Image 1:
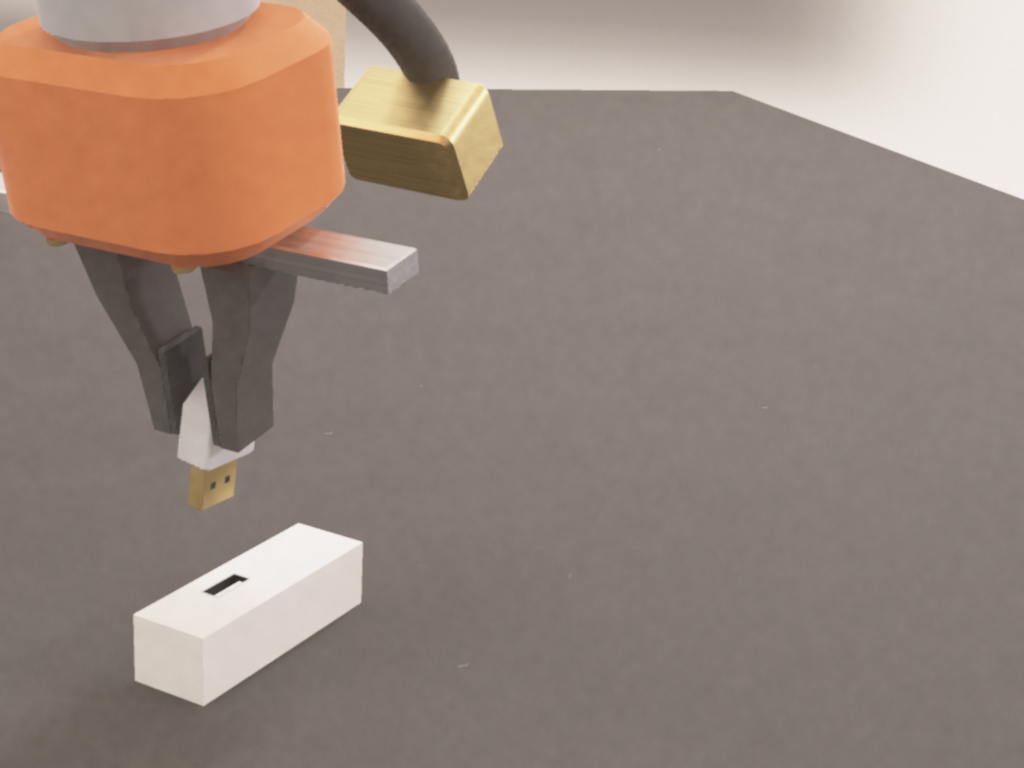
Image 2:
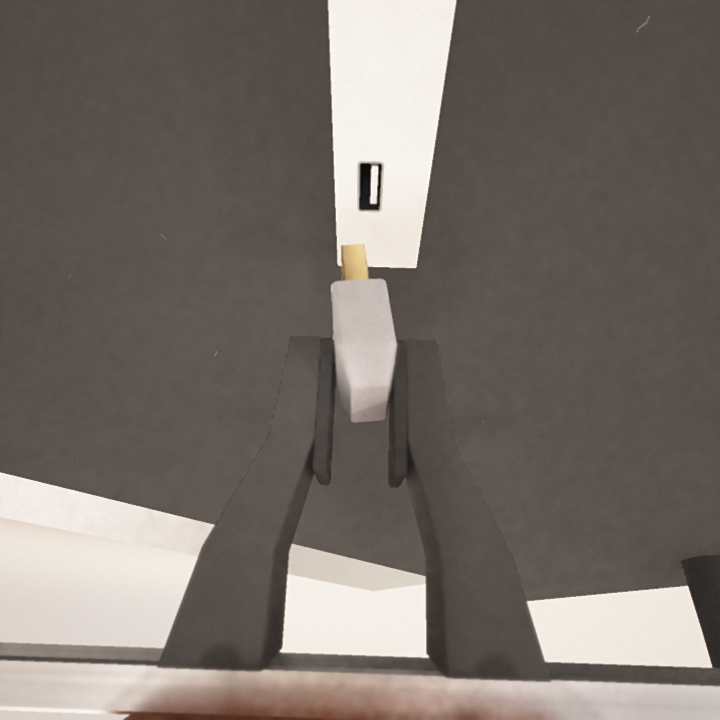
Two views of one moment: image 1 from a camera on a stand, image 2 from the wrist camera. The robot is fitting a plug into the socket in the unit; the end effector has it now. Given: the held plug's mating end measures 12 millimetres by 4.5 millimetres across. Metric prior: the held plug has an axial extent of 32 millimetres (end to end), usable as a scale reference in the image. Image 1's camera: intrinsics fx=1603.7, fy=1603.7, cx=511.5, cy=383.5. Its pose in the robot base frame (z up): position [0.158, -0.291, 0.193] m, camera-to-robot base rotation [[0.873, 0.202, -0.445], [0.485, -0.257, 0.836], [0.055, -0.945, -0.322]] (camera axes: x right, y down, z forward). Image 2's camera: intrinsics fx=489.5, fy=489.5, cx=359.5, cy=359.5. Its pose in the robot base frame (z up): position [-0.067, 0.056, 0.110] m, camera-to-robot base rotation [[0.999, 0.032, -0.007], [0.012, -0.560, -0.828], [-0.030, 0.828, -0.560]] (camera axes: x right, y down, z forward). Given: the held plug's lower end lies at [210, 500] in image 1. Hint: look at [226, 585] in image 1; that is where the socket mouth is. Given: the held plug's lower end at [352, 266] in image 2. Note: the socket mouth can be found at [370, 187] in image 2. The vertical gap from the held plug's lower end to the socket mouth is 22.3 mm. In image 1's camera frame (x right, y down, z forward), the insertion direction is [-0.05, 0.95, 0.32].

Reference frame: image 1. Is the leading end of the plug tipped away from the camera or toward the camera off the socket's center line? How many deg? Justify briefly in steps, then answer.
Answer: If it were straight, the plug would be seen about 67° from end-on
It's seen about 64° from end-on
Its rear end leans 67 - 64 = 3° toward the camera, so its leading end points away from the camera
Answer: Away, 3°

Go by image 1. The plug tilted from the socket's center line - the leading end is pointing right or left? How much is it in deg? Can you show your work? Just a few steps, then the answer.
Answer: Leading end at [210, 500]
10 mm back along its center line: [214, 462]
If it were straight, that would be at [210, 461]
The difference has a component of 4.7 px right
At about 4.31 px/mm, that's 4.7 / 4.31 = 1.1 mm
Its rear end leans asin(1.1 / 10) = 6° that way, so its leading end points left
Answer: Left, 6°

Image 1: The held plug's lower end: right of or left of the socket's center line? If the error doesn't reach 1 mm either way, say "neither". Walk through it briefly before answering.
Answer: Leading end at [210, 500], socket at [226, 585]
Gap along the axis ≈ 22.3 mm
Pushed straight in, it lands at [210, 585]
Its miss has a component of 15.2 px left
Scale that way ≈ 4.19 px/mm
Offset = 15.2 / 4.19 = 3.6 mm
Answer: Left

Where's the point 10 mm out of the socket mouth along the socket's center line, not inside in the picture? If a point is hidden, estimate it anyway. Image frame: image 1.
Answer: [225, 547]

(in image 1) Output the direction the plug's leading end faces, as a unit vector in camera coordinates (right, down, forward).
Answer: [-0.17, 0.92, 0.35]

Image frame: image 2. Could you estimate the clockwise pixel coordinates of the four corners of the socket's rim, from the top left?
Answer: [359, 162], [382, 163], [379, 210], [359, 210]

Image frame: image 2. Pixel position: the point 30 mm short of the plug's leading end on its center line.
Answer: [367, 395]

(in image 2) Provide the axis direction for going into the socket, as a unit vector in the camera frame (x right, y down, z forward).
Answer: [0.03, -0.83, 0.56]

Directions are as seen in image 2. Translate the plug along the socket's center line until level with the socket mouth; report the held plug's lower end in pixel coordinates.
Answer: [356, 195]
